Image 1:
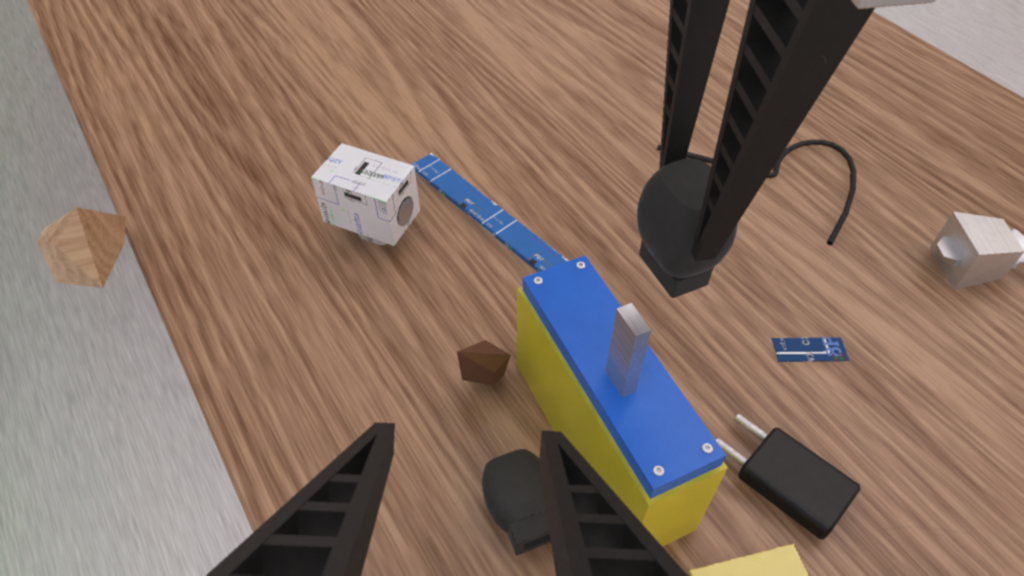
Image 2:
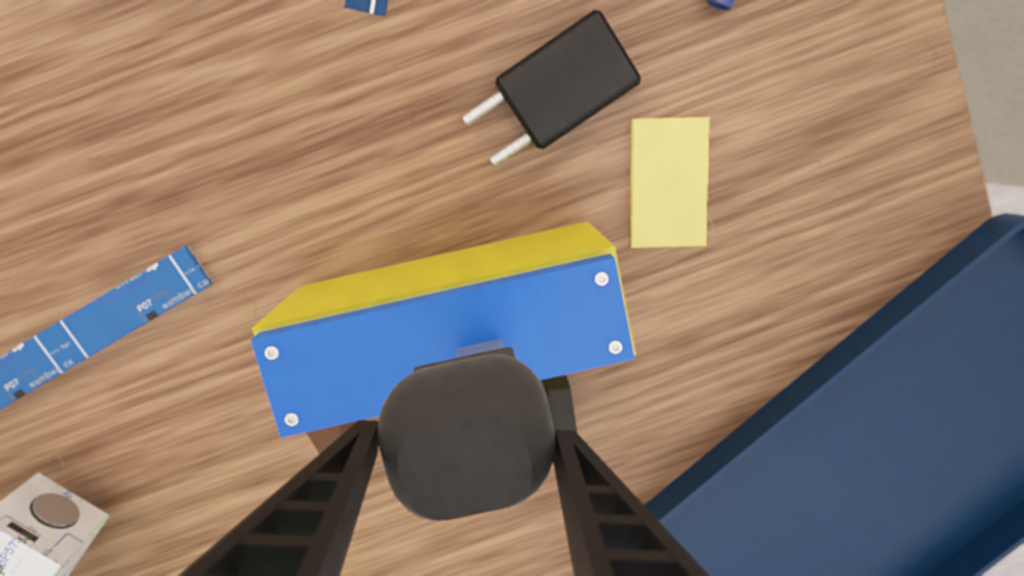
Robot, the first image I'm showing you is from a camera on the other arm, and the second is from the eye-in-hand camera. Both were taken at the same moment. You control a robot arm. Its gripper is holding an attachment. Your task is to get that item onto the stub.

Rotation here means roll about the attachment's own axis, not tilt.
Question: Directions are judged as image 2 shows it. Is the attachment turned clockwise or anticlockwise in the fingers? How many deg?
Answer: Anticlockwise, 16°
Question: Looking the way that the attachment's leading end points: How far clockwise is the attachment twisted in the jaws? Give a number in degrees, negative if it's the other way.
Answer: -16
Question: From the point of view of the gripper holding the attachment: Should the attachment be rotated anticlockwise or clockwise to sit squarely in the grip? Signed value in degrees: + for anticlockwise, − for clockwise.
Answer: -16
